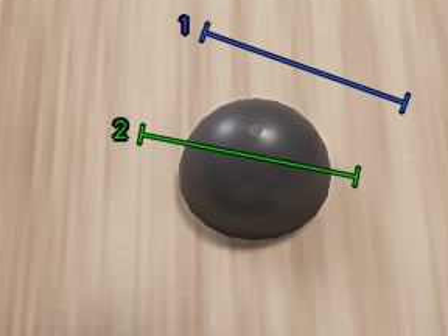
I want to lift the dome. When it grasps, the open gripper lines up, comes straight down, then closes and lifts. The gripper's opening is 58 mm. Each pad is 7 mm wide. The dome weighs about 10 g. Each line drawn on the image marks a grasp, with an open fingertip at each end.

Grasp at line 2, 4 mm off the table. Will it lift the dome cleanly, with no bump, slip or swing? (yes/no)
yes
